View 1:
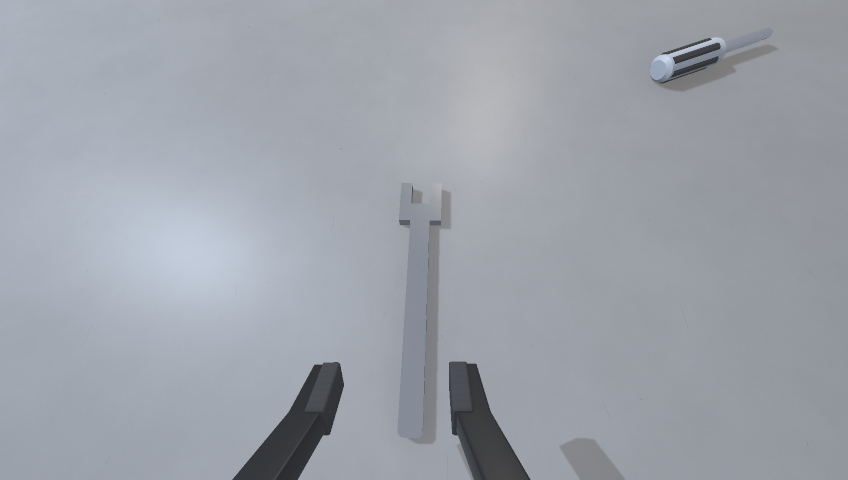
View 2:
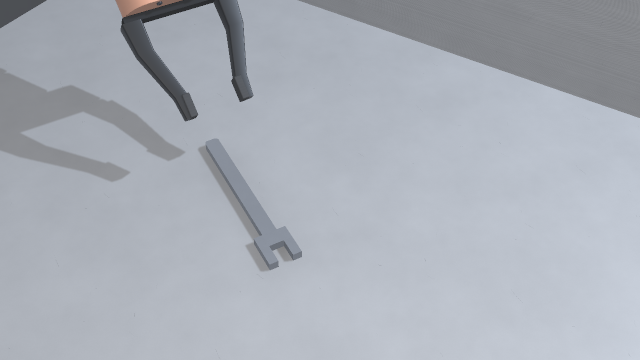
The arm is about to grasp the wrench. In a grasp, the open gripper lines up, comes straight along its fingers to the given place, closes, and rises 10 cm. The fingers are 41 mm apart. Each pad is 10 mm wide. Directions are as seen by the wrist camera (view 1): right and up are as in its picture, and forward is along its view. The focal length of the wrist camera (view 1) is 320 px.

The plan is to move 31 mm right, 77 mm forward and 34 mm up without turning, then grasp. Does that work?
No

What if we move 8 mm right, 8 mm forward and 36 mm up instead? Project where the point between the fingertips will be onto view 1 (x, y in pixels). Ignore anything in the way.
[416, 278]

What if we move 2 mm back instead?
[394, 375]

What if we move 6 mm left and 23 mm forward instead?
[386, 352]

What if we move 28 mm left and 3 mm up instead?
[322, 365]
